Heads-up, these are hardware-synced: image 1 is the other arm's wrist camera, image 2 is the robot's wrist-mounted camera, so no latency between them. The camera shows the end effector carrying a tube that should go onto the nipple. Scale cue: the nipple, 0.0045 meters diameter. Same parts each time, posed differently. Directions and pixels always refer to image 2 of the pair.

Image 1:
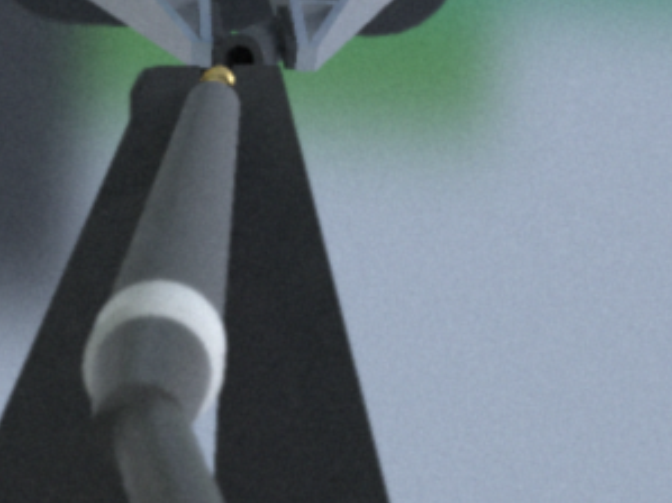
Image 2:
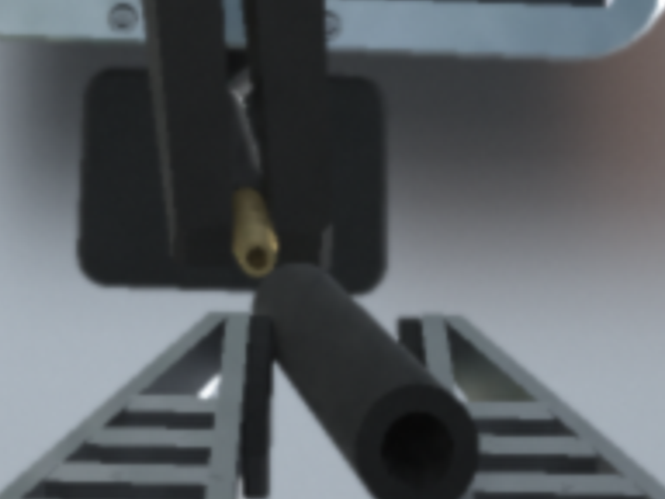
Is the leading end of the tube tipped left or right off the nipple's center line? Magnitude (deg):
Left, 7°
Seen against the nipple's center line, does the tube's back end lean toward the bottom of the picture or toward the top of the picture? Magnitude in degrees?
Up, 2°
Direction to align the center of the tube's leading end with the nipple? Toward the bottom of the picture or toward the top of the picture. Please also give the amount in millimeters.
0 mm
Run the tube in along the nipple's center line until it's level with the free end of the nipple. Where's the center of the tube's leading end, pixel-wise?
(283, 263)
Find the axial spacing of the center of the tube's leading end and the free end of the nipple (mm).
18 mm

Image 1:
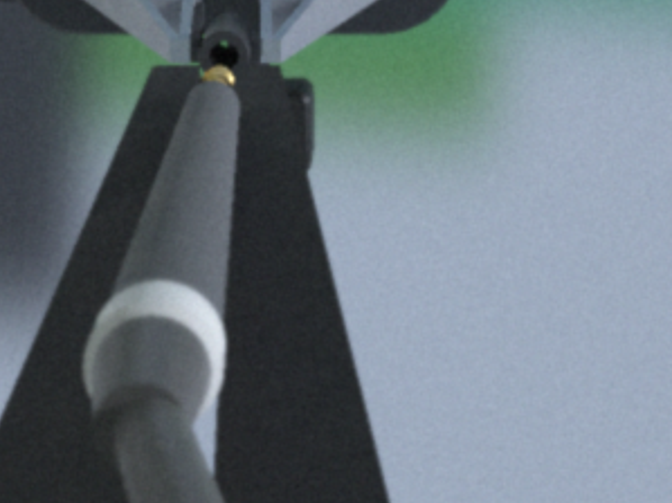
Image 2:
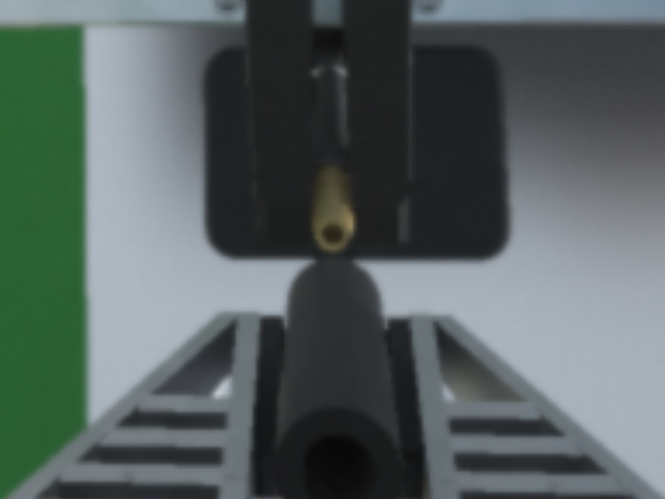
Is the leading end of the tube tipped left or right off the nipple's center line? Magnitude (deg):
0°
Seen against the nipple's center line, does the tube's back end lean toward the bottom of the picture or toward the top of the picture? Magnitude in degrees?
0°
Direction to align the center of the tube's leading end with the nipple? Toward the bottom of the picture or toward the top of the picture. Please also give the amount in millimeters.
0 mm
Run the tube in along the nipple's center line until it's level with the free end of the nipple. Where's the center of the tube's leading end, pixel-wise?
(332, 233)
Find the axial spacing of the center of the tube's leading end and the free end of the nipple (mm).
26 mm
